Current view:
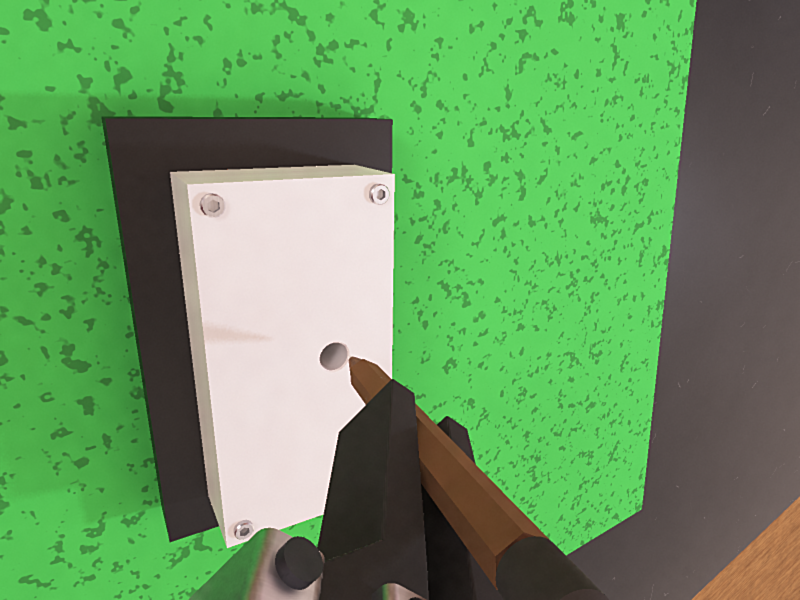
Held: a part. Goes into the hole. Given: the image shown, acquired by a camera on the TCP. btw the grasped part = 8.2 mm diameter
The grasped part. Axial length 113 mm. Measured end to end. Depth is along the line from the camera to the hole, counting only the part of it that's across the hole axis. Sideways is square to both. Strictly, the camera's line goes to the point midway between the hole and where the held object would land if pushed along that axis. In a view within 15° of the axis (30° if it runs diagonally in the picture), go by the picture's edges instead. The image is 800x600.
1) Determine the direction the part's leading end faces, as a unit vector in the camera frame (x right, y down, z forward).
[-0.28, -0.14, 0.95]
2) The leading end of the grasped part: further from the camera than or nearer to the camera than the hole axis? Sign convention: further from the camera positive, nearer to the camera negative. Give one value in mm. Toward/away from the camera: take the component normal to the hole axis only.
-6.4
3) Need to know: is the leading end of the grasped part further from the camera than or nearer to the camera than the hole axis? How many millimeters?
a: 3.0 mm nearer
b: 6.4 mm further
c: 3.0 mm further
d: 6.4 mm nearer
d
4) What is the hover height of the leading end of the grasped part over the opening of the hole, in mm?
15.4 mm
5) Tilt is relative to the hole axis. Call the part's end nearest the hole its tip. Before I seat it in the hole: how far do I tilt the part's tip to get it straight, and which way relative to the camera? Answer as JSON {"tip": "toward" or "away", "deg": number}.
{"tip": "toward", "deg": 17}
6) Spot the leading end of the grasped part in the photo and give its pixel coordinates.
(349, 356)
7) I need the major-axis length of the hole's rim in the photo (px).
31 px
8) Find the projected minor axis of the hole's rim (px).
25 px
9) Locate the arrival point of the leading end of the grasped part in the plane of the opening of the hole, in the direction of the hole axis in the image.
(328, 337)
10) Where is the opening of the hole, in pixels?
(334, 357)
